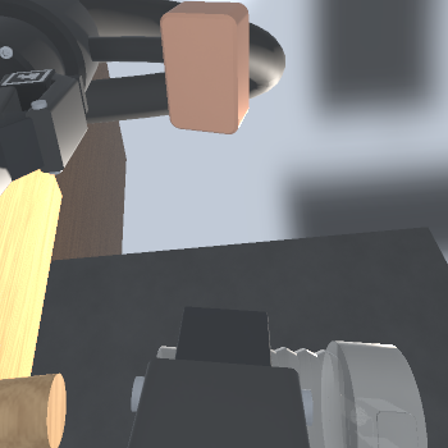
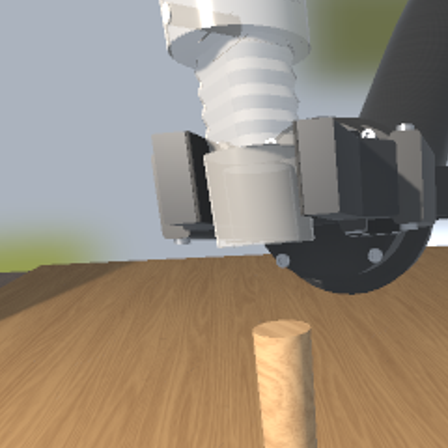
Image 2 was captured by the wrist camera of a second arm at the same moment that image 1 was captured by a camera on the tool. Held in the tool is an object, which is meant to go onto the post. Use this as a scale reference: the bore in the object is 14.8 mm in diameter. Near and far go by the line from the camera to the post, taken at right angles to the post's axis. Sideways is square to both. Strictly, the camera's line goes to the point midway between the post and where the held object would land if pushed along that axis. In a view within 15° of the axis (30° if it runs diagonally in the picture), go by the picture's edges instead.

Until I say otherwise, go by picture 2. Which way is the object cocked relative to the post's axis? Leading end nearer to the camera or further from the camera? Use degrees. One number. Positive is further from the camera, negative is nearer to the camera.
-8

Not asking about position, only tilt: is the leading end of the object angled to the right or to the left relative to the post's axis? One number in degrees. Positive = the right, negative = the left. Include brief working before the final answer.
Leading end at [266, 244]
30 mm back along its center line: [248, 102]
If it were straight, that would be at [254, 98]
The difference has a component of 7.2 px to the left
At about 4.8 px/mm, that's 7.2 / 4.8 = 1.5 mm
Its back end leans asin(1.5 / 30) = 3° that way, so its leading end points to the right
=> +3

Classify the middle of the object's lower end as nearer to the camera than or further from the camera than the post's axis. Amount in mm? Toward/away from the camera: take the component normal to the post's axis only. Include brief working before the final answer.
Picture 2: leading end at [266, 244], post at [281, 328]
Picture 1: leading end at [155, 401], post at [57, 410]
Let g be the gap along the axis, d the offset away from picture 2's camera, and s the offset to the right in picture 2
s ≈ -1.9 mm
In picture 2 it looks 19.6 mm out along the axis: 0.95 g + 0.3 d = 19.6
In picture 1 it looks 0.2 mm across the axis (down is positive): 0.94 d - 0.34 s = 0.2
Solving: g = 20.8 mm, d = -0.5 mm
=> Nearer, 0.5 mm
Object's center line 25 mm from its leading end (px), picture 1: [269, 409]
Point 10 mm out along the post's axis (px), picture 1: [104, 405]
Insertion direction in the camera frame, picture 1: [-1.00, 0.08, -0.05]
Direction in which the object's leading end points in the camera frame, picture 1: [-1.00, -0.06, 0.03]
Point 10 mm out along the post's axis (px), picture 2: [278, 288]
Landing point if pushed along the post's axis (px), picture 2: [274, 329]
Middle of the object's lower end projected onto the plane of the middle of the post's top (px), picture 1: [59, 411]

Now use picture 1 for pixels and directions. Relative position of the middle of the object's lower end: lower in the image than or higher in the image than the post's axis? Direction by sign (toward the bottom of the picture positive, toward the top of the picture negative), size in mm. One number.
+0.2
